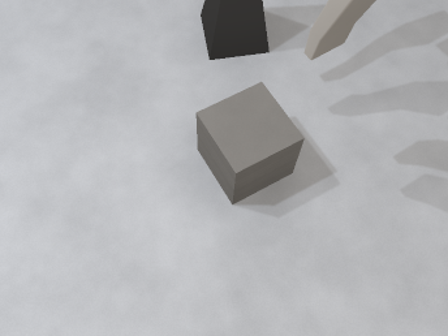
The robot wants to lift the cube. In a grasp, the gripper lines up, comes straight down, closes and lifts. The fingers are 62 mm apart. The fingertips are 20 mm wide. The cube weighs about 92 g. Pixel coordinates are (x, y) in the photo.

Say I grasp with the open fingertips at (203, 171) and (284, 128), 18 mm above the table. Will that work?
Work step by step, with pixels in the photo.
Way in: clear.
The fingers overlap it by 29 mm from their tips.
Width at the pads: 46 mm
Once gripped, the pads press on it head-on.
Weight: about 92 g
Center of mass: (246, 144), 1 mm horizontally from the middle of where it's gripped
The pads can hold that.
Answer: Yes.
